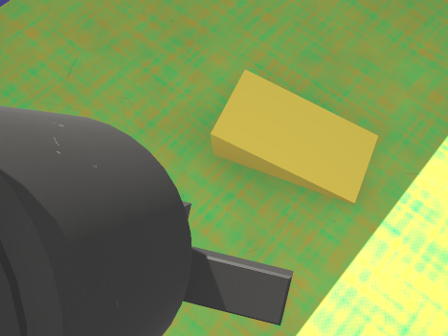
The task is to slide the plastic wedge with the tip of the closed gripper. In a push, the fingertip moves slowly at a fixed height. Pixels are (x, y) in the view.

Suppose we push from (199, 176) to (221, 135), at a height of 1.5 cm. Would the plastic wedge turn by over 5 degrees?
Yes.

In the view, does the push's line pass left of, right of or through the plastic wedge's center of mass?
Left of it

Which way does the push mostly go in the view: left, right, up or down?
up
